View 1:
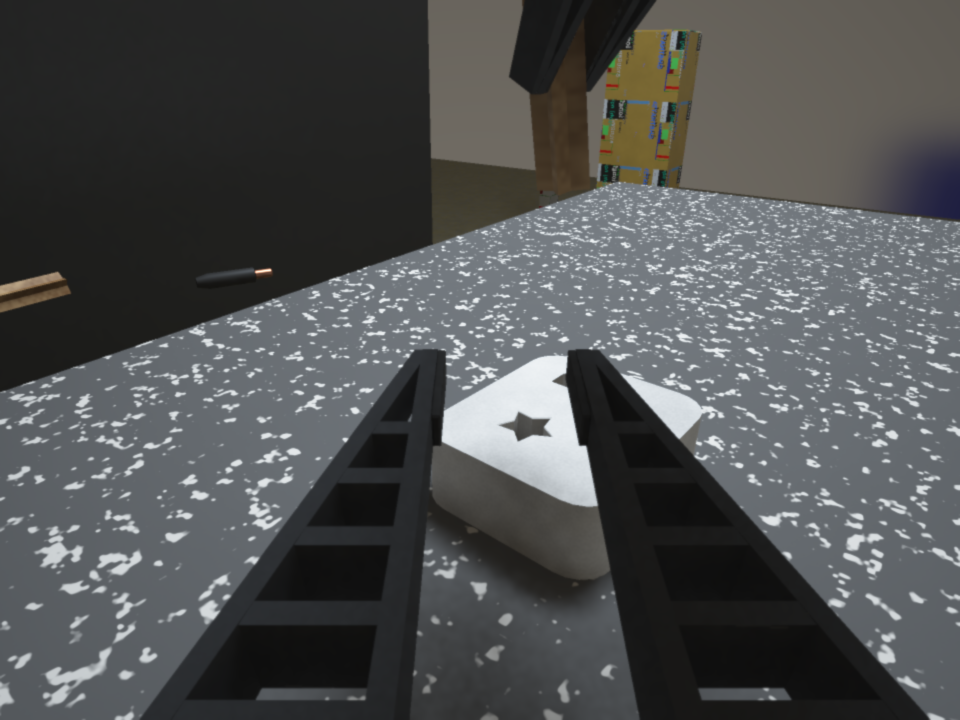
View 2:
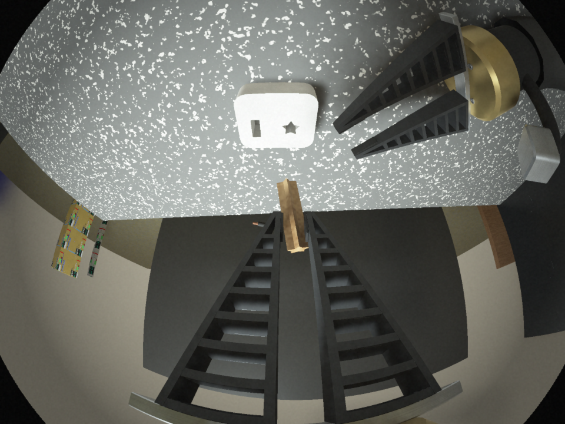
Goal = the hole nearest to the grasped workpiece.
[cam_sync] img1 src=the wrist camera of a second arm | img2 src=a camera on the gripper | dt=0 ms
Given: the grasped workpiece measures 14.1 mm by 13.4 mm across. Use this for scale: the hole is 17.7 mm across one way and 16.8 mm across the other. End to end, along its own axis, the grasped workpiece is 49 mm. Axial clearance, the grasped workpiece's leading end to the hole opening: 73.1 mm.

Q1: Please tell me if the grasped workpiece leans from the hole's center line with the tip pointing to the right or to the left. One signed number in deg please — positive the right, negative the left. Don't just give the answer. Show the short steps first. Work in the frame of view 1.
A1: Tip at (565, 187)
20 mm back along its center line: (560, 106)
If it were straight, that would be at (571, 105)
The difference has a component of 10.6 px to the left
At about 4.07 px/mm, that's 10.6 / 4.07 = 2.6 mm
Its rear end leans asin(2.6 / 20) = 7° that way, so its tip points to the right
Answer: 7
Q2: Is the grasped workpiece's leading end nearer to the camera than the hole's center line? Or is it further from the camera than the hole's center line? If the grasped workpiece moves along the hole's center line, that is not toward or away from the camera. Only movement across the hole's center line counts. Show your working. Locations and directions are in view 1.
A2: View 1: tip at (565, 187), hole at (527, 425)
View 2: tip at (286, 183), hole at (290, 128)
Let g be the gap along the axis, d the offset away from view 1's camera, and s the offset to the right in view 1
s ≈ 6.5 mm
In view 1 it looks 62.9 mm out along the axis: 0.85 g + 0.53 d - 0.01 s = 62.9
In view 2 it looks -4.6 mm across the axis (right is positive): -0.87 d - 0.49 s = -4.6
Solving: g = 73.1 mm, d = 1.6 mm
Answer: Further
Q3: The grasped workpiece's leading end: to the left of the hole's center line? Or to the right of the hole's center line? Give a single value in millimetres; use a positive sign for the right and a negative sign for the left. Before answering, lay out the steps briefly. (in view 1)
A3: Tip at (565, 187), hole at (527, 425)
Gap along the axis ≈ 73.1 mm
Pushed straight in, it lands at (548, 424)
Its miss has a component of 20.8 px to the right
Scale that way ≈ 3.2 px/mm
Offset = 20.8 / 3.2 = 6.5 mm
Answer: 6.5
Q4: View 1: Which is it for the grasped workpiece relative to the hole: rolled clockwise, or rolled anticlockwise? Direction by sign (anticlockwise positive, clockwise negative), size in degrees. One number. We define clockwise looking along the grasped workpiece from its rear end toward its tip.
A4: 0
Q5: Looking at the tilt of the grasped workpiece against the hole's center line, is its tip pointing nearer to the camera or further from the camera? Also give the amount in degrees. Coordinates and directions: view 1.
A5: Further, 5°
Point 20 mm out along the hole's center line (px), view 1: (530, 368)
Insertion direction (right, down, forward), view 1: [-0.01, 0.90, 0.44]
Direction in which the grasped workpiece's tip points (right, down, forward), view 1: [0.13, 0.86, 0.50]
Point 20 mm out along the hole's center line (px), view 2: (291, 141)
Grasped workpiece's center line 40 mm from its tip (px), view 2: (295, 235)
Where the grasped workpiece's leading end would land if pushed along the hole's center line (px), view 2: (285, 124)
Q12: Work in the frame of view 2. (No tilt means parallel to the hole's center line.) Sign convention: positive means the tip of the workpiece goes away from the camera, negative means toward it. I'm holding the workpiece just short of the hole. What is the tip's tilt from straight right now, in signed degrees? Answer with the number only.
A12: -4
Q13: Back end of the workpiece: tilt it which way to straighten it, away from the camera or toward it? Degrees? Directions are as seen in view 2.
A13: Toward the camera, 4°
